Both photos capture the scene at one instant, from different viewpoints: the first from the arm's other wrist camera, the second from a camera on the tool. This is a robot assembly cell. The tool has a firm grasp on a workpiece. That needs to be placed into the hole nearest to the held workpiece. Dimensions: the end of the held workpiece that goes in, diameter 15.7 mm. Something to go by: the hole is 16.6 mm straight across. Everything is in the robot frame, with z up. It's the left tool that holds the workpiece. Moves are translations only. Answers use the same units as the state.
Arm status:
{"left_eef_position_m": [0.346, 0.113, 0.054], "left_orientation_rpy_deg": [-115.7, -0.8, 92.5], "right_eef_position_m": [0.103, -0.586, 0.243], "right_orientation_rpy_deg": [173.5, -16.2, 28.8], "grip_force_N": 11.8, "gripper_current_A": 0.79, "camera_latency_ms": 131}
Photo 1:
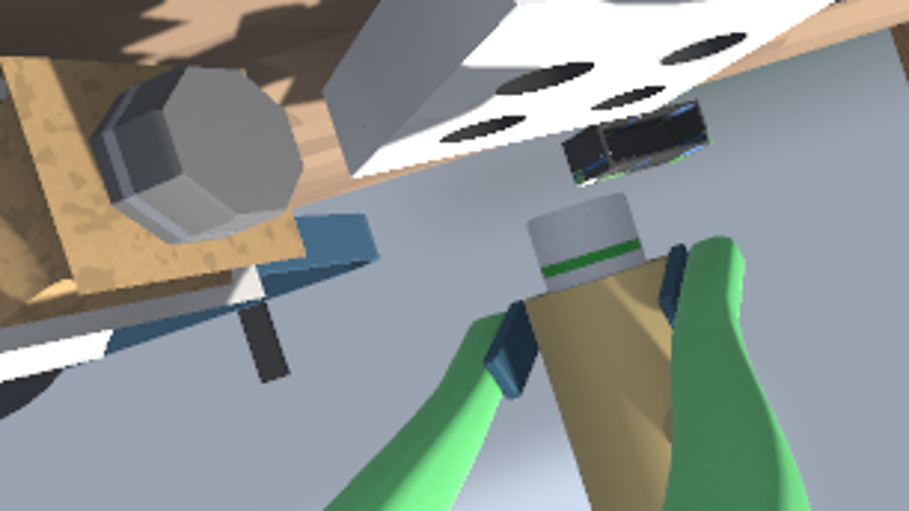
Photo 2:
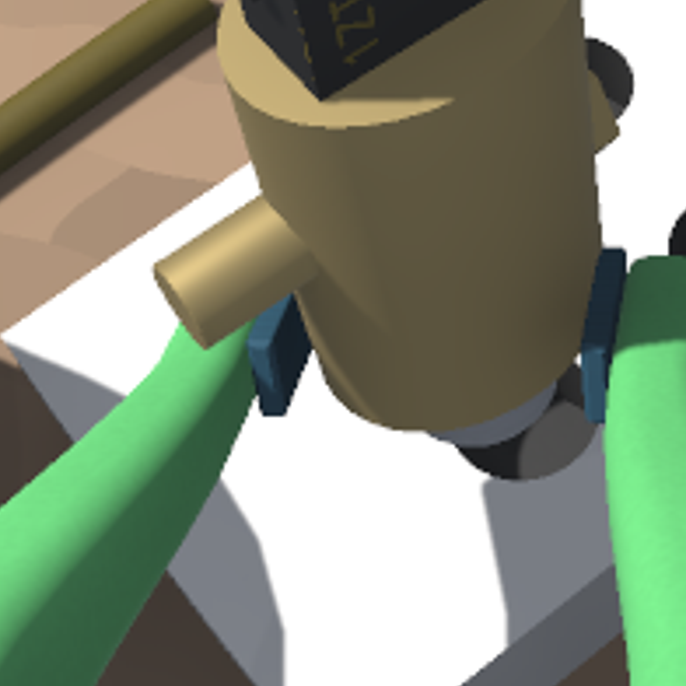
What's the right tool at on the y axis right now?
-0.586 m
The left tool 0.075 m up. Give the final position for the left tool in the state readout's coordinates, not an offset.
[0.346, 0.113, 0.129]
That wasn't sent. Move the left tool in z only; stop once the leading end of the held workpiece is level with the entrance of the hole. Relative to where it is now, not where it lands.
[0.000, 0.000, -0.022]
